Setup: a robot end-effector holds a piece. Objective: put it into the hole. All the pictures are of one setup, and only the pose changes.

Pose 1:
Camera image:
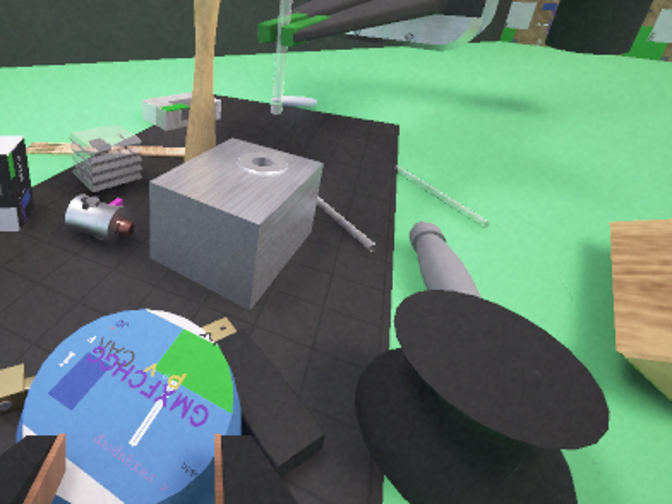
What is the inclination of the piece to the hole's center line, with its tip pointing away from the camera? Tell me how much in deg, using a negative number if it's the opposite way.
6

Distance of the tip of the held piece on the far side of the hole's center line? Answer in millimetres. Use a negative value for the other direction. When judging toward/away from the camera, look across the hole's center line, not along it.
2.2

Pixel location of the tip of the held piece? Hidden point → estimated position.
(276, 112)

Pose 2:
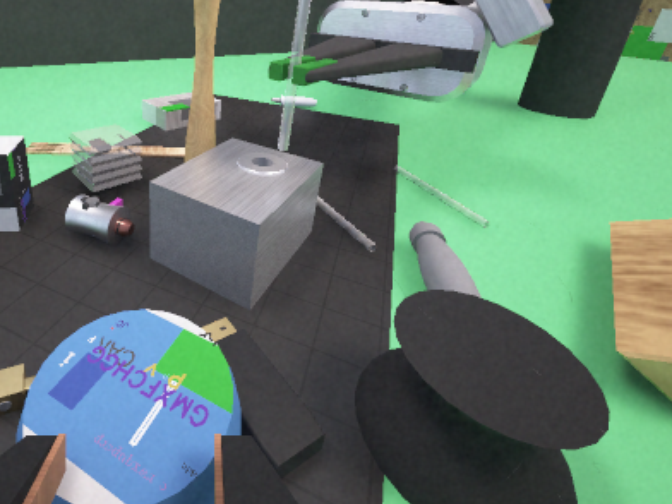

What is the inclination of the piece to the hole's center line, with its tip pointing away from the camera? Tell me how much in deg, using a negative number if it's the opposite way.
0

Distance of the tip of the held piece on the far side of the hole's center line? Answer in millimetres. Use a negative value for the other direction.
-3.0

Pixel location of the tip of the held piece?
(282, 149)

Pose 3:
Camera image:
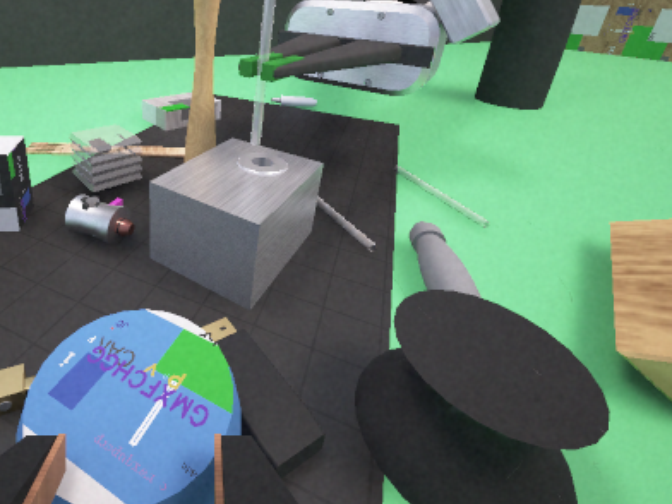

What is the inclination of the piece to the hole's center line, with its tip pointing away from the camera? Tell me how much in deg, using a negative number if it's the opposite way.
0

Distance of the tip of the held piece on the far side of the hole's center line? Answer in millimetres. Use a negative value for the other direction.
2.5

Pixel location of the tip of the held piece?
(255, 143)

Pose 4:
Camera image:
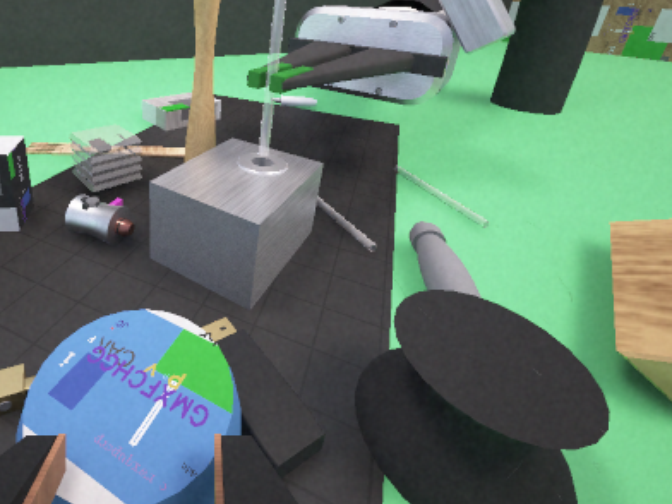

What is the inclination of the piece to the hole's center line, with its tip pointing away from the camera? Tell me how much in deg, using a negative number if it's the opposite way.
0

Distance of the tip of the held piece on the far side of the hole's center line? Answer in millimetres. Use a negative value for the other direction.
0.0

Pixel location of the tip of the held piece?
(263, 154)

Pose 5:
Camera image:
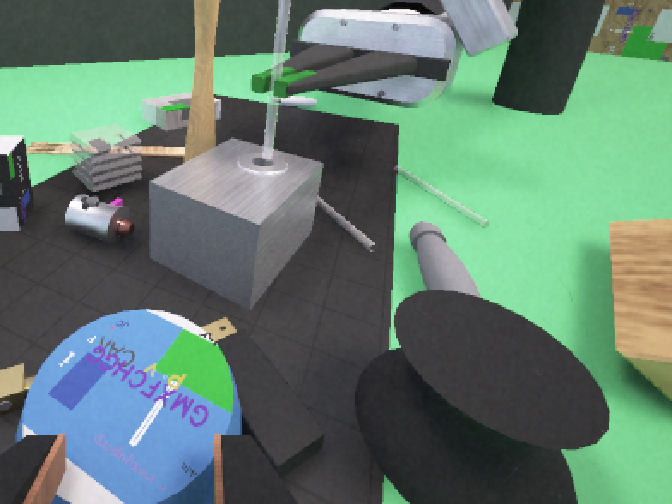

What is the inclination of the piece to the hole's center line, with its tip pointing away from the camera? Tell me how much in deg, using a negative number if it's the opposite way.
0

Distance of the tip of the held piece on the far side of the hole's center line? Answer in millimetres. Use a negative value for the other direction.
0.0

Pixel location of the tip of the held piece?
(267, 158)
